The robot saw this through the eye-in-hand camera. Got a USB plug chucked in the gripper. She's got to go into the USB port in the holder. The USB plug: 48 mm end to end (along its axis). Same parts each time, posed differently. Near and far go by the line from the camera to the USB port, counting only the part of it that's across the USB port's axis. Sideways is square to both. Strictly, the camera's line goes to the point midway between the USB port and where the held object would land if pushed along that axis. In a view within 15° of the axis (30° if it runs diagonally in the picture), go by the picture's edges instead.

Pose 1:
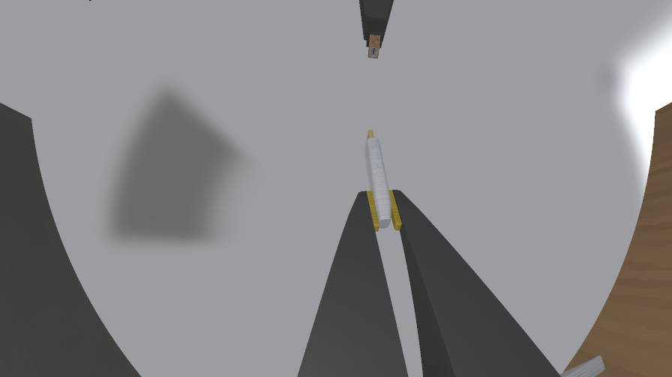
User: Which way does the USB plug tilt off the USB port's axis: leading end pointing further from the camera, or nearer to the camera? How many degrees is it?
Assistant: 24 deg further
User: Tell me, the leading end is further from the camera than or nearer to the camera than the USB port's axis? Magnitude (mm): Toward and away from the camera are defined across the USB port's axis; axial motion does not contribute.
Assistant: 6 mm further
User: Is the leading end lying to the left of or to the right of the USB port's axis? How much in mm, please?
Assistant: 2 mm right
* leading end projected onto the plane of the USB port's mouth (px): (376,58)
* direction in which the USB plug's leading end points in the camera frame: [-0.05, -0.85, 0.53]
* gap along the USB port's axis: 46 mm

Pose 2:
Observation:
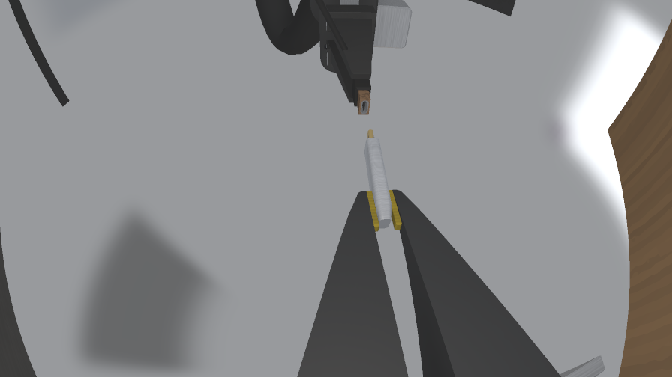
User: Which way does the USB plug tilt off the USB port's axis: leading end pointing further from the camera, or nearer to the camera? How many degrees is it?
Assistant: 0 deg
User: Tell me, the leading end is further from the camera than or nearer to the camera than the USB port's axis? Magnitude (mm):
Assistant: 0 mm
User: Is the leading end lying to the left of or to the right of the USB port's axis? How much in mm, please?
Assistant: 0 mm
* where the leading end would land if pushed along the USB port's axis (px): (364,107)
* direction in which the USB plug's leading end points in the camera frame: [-0.05, -0.85, 0.53]
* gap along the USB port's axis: 21 mm

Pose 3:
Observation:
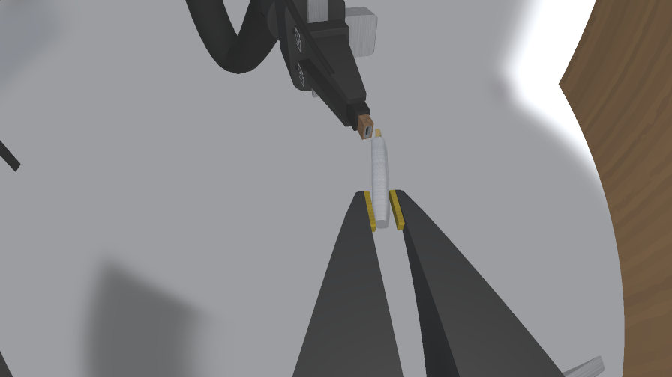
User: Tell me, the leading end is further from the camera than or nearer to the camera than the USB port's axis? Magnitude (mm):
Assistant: 9 mm nearer
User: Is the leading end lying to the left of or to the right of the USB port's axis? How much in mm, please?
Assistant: 4 mm right
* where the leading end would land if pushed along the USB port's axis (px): (369,118)
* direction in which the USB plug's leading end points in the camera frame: [0.06, -0.86, 0.50]
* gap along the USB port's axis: 11 mm

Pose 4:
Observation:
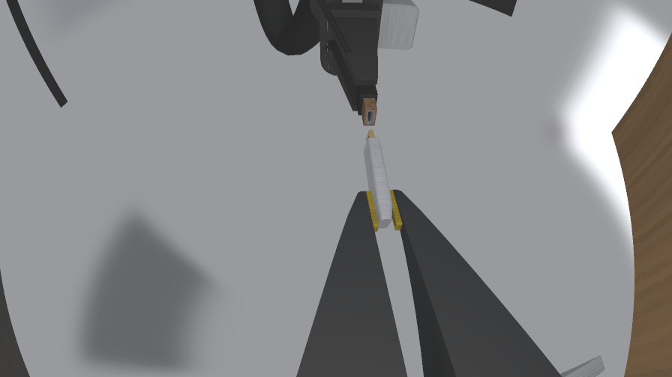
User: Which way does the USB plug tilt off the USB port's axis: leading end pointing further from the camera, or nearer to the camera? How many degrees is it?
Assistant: 0 deg
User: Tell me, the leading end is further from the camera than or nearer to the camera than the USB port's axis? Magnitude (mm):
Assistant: 8 mm further
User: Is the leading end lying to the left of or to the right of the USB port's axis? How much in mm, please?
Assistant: 2 mm left
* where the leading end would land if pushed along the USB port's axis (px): (368,128)
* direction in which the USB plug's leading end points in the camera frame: [-0.05, -0.85, 0.53]
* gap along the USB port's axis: 5 mm

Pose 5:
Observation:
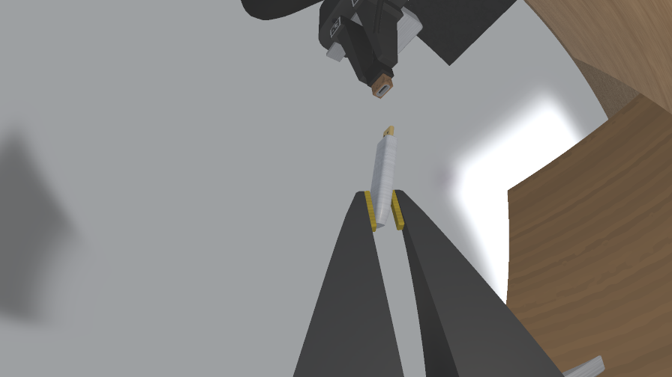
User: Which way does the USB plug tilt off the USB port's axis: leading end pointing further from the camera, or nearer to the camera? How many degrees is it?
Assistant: 3 deg nearer
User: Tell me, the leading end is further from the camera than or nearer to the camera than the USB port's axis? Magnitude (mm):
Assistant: 1 mm nearer
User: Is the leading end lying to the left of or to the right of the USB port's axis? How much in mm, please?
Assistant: 1 mm left
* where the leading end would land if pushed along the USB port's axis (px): (380,90)
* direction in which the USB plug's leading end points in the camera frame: [0.19, -0.91, 0.38]
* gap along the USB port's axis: 30 mm

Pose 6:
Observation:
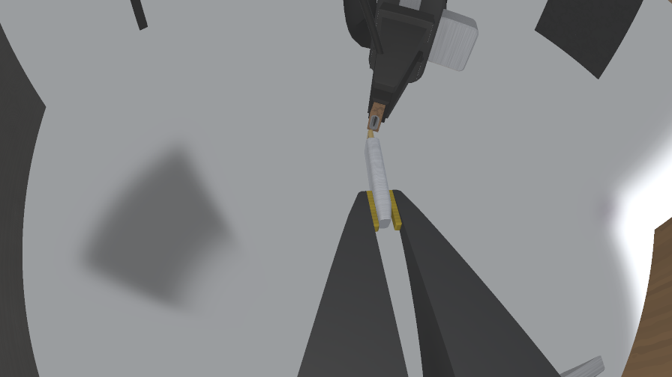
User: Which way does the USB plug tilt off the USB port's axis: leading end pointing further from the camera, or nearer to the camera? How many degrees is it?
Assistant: 4 deg further
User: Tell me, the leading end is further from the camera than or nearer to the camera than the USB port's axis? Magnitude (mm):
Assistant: 9 mm further
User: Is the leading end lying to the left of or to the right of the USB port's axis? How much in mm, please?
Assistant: 0 mm
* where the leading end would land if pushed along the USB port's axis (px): (369,134)
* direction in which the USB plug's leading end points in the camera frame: [-0.05, -0.85, 0.53]
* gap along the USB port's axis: 1 mm

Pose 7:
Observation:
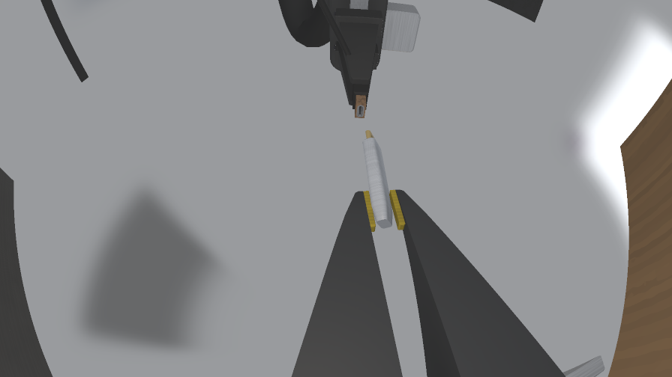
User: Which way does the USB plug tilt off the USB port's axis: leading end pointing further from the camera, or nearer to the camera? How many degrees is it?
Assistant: 1 deg further
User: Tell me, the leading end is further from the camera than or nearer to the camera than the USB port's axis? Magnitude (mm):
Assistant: 9 mm nearer
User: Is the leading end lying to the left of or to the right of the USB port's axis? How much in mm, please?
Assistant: 5 mm right
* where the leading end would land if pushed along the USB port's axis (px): (368,99)
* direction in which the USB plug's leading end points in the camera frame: [-0.05, -0.85, 0.53]
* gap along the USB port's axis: 27 mm
